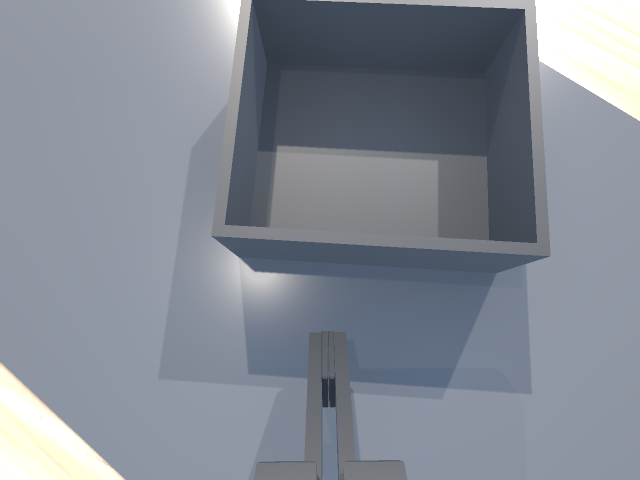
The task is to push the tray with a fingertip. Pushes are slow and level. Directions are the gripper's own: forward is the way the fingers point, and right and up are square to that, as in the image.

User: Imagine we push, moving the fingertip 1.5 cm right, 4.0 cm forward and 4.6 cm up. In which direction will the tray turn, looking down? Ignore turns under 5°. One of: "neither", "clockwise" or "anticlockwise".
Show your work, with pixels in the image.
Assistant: The push goes from (327, 345) to (362, 188).
In the image, it goes mostly up.
The center of mass is at (374, 144).
The push's line passes through the center of mass.
Pushing up, through the center of mass, slides it with almost no turn.
Answer: neither

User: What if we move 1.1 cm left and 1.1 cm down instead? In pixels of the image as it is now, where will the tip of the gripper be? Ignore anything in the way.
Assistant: (299, 367)

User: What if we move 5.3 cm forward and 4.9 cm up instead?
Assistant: (324, 171)
